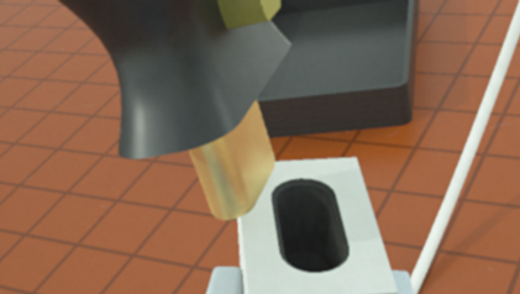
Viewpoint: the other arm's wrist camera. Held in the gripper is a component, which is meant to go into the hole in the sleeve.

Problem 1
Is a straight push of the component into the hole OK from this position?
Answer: No. Swing the component's back end 16 degrees right and 11 degrees closer to the camera, pivoting on its tip. Turn it 18 degrees counterclockwise, as seen from its back end. Move the component 11.9 mm right. Then guide it straight in.
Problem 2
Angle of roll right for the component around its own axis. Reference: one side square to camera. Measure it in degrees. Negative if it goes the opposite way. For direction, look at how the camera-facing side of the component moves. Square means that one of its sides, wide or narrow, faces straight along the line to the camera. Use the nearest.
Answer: -24
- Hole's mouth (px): (308, 222)
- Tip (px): (246, 189)
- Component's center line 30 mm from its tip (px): (192, 30)
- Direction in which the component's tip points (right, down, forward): [0.24, 0.81, 0.54]
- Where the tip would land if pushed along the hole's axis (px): (247, 218)
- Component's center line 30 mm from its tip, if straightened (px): (239, 36)
